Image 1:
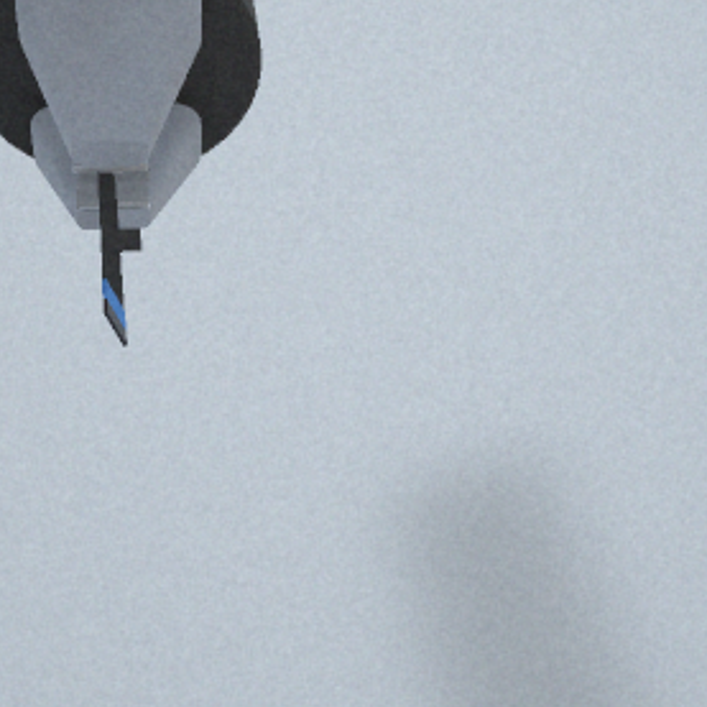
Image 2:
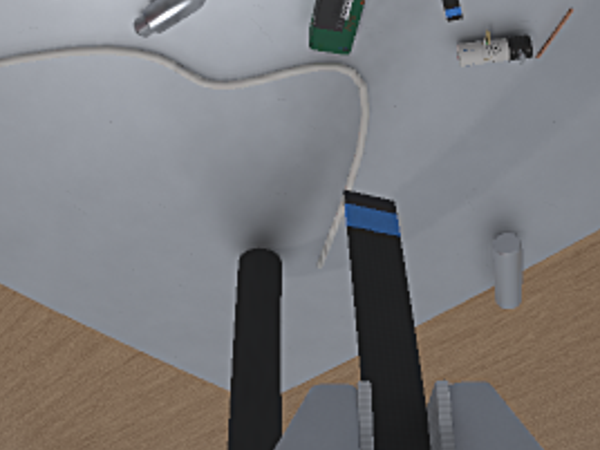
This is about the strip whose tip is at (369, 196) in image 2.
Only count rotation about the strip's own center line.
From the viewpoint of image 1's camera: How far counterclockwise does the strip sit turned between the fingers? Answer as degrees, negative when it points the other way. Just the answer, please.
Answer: 19
